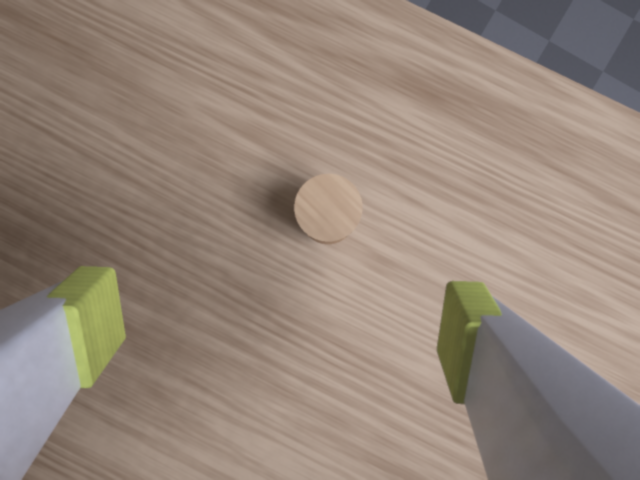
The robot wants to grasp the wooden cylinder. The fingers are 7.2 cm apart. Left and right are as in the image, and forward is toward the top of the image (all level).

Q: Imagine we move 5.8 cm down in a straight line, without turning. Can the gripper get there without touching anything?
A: Yes.
